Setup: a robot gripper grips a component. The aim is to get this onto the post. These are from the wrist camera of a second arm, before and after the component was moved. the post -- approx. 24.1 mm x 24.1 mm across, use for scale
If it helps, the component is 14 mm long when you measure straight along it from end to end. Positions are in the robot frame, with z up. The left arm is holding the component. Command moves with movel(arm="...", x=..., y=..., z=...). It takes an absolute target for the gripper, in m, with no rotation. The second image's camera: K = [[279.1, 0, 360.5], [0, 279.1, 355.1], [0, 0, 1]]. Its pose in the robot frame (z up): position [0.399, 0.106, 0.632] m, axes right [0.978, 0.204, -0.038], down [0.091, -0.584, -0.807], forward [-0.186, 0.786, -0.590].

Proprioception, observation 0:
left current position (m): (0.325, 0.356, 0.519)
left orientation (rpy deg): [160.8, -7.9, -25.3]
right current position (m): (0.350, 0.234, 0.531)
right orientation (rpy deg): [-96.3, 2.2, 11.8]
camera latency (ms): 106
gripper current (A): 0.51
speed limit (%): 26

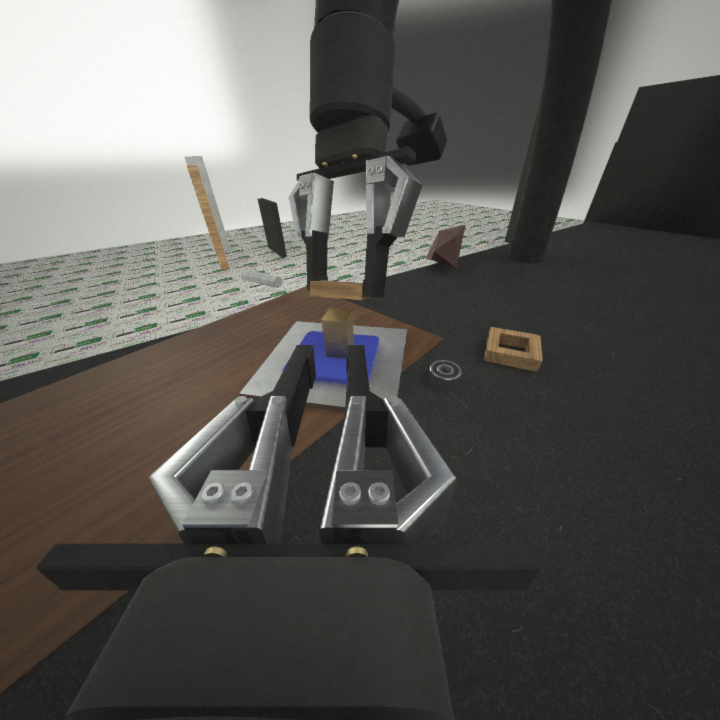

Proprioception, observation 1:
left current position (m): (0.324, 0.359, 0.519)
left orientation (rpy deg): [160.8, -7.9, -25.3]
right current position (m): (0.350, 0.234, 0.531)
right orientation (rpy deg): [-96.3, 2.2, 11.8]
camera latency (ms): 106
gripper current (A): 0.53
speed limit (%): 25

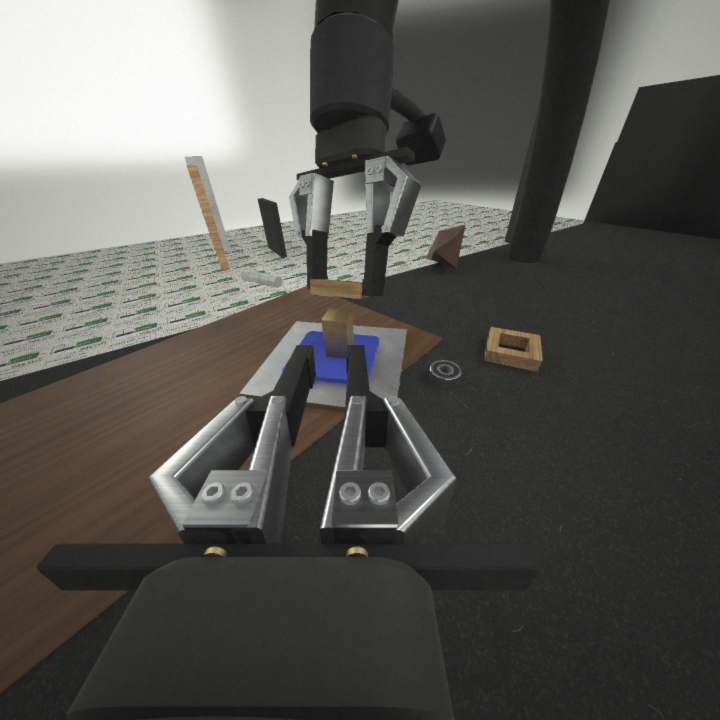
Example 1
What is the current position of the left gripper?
(0.324, 0.359, 0.519)

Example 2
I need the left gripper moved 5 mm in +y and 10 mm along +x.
movel(arm="left", x=0.334, y=0.364, z=0.519)
